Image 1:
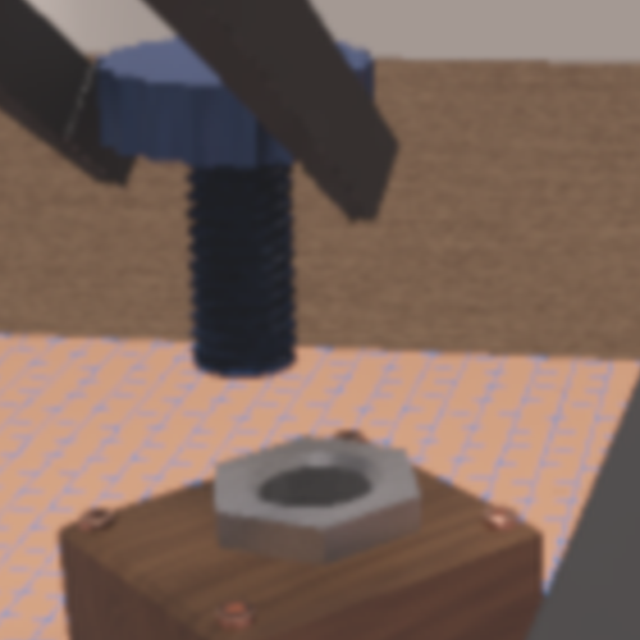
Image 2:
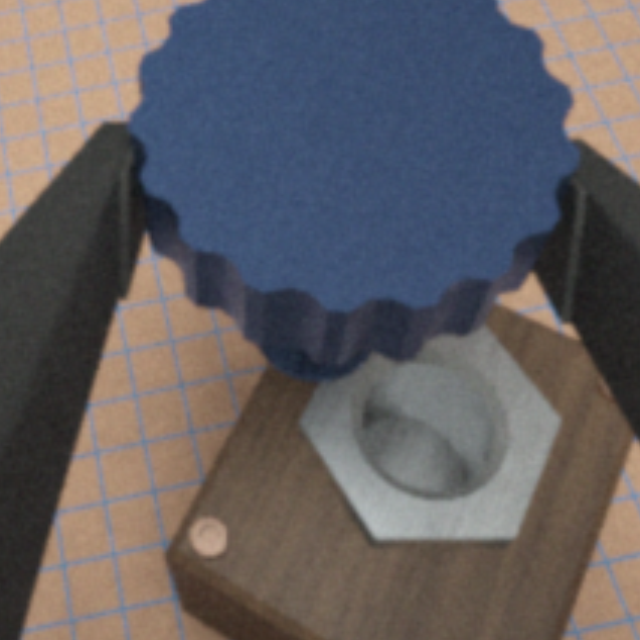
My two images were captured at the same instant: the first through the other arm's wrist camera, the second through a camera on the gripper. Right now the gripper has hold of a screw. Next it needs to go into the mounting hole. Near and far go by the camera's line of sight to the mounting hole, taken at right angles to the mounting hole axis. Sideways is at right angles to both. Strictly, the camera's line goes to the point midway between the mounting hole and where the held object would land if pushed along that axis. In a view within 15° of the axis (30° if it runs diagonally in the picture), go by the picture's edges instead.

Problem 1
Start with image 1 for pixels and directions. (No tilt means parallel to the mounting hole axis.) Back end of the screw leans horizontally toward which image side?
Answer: Right
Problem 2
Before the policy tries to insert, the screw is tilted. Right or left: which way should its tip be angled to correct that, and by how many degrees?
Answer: Right, 2 degrees
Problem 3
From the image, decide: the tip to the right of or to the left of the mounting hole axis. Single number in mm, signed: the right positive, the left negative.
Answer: -11.3
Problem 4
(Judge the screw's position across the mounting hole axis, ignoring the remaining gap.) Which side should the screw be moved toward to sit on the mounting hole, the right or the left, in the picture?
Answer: right
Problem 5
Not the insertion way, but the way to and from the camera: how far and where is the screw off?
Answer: 17.5 mm too far from the camera
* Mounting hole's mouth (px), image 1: (314, 478)
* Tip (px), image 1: (244, 362)
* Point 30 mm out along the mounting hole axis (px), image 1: (306, 320)
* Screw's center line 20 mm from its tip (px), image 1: (241, 258)
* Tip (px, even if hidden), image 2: (313, 323)
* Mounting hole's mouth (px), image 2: (429, 421)
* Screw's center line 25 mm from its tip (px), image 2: (326, 245)
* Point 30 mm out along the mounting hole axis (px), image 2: (460, 352)
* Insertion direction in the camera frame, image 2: [0.10, 0.54, 0.84]
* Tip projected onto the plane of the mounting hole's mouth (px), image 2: (308, 361)
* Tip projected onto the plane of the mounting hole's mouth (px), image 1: (250, 444)
